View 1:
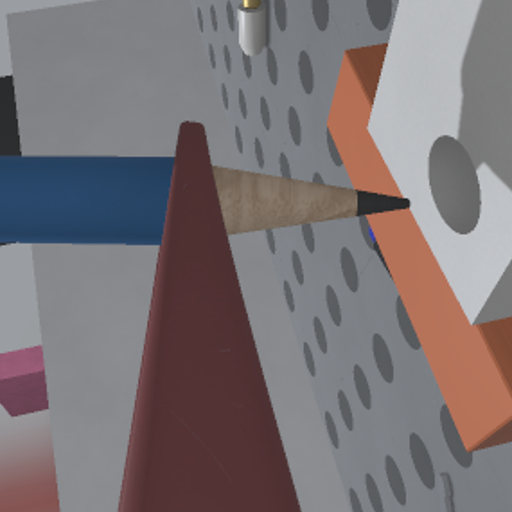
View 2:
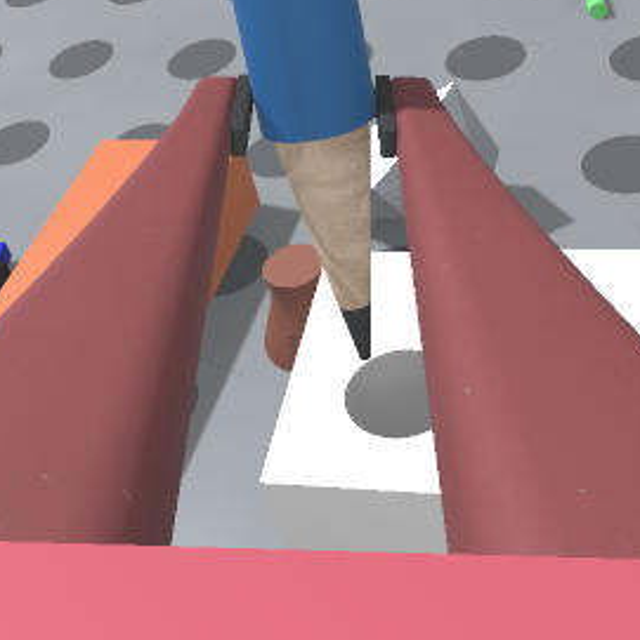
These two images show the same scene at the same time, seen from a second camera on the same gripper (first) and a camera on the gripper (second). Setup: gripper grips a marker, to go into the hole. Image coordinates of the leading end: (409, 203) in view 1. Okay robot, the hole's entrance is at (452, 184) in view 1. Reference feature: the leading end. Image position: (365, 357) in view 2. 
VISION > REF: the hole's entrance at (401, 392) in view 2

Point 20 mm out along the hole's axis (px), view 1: (350, 205)
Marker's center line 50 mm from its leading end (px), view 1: (148, 200)
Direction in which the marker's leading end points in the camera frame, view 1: [1.00, 0.01, -0.09]
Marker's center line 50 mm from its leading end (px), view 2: (306, 57)
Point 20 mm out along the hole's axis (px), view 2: (379, 304)
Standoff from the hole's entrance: 0.71 cm
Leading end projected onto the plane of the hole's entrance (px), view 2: (373, 387)
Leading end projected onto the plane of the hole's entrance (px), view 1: (443, 196)
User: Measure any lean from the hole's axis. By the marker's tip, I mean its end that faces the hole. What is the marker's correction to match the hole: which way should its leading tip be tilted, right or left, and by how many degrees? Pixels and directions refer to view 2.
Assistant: Right, 3 degrees
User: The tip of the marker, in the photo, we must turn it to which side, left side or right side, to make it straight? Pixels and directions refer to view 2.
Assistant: right
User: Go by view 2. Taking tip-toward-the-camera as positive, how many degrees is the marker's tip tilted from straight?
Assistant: 16 degrees
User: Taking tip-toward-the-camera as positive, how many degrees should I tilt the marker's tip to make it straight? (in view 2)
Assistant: -16 degrees
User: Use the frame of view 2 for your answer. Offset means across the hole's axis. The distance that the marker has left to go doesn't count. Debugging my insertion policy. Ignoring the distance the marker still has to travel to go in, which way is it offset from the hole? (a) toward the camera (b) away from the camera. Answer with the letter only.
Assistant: b
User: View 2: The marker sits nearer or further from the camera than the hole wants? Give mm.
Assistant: Further, 2.6 mm.
